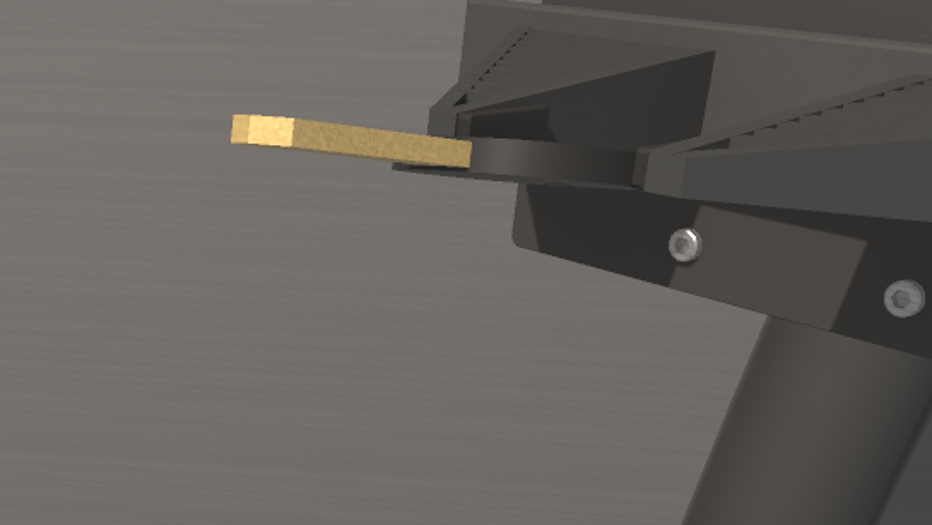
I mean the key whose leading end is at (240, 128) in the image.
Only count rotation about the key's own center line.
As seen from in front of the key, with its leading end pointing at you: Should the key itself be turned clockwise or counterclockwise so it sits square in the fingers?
clockwise
